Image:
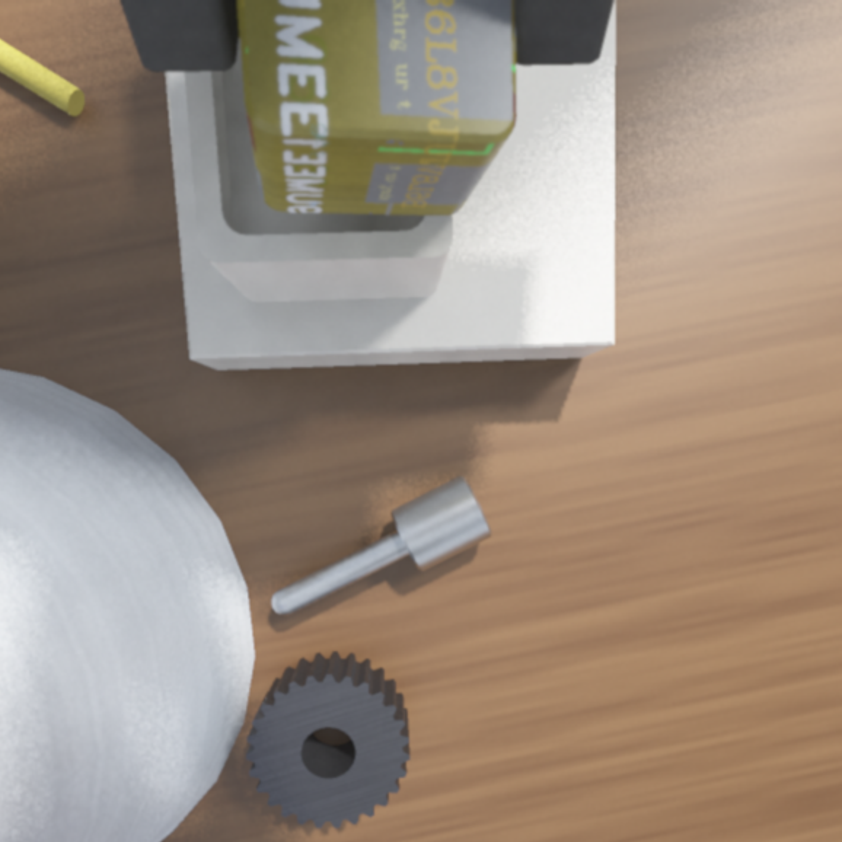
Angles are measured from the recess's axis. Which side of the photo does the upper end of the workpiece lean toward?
The right.
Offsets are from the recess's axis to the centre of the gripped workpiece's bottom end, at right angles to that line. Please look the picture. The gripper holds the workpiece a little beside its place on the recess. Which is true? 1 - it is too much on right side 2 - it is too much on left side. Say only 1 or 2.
1
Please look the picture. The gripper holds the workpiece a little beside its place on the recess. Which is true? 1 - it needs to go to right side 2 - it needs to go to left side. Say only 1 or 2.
2
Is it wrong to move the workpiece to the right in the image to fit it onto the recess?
Yes
